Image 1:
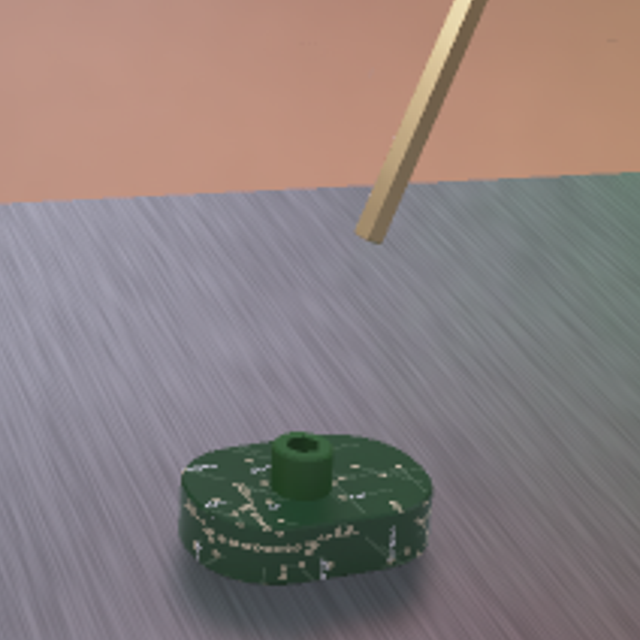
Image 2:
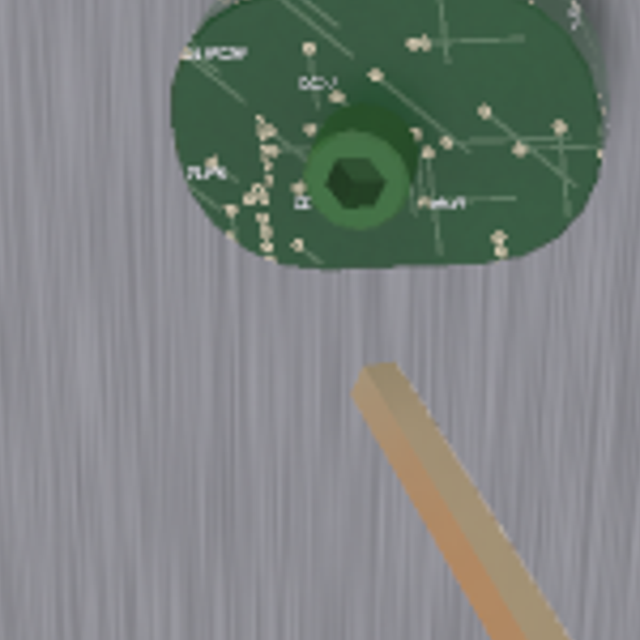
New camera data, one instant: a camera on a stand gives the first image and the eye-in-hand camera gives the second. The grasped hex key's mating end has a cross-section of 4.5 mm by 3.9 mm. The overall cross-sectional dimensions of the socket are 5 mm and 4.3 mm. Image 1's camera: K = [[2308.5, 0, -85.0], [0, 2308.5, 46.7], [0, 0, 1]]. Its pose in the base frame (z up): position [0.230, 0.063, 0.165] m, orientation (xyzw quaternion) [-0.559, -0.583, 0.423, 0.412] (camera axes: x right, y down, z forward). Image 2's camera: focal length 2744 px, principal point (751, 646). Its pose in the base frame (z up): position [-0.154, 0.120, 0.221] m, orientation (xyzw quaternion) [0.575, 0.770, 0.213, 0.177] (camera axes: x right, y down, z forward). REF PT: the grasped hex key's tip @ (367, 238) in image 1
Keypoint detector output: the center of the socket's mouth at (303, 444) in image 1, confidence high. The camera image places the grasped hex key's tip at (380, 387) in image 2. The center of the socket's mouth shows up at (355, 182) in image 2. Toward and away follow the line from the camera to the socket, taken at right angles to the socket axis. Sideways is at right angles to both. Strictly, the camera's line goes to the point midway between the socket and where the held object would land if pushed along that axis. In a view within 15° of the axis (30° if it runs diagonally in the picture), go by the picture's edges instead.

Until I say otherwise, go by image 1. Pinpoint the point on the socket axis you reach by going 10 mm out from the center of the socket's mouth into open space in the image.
(307, 379)

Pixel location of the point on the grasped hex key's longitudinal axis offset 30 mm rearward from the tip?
(456, 33)

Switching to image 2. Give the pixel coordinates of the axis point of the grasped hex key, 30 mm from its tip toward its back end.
(494, 577)

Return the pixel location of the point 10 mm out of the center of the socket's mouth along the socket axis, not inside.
(336, 233)

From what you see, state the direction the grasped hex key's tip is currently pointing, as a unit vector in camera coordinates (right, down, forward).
[-0.35, -0.47, 0.81]

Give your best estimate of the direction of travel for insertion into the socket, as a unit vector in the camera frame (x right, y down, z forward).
[0.03, -0.53, 0.85]

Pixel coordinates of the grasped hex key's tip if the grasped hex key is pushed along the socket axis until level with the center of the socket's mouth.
(435, 212)

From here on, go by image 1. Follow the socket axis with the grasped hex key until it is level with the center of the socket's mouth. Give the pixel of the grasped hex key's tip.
(352, 448)

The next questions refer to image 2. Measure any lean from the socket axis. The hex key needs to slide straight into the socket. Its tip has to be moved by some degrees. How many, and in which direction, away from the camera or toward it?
10.2 degrees, toward the camera.

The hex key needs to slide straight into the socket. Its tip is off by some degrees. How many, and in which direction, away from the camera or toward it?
10.2 degrees, away from the camera.

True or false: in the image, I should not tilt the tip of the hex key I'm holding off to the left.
True

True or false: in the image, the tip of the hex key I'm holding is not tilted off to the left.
False
